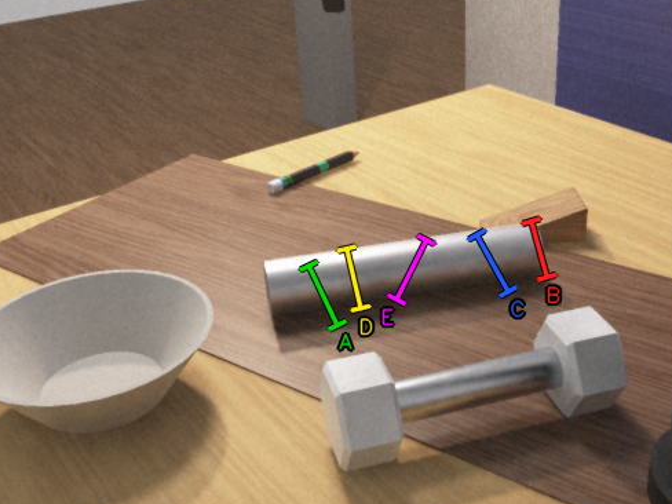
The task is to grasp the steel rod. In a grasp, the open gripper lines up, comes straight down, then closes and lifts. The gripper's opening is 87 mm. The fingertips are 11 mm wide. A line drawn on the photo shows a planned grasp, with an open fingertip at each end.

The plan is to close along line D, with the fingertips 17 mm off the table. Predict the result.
It swings in the fingers, since they grip too far from its center of mass.
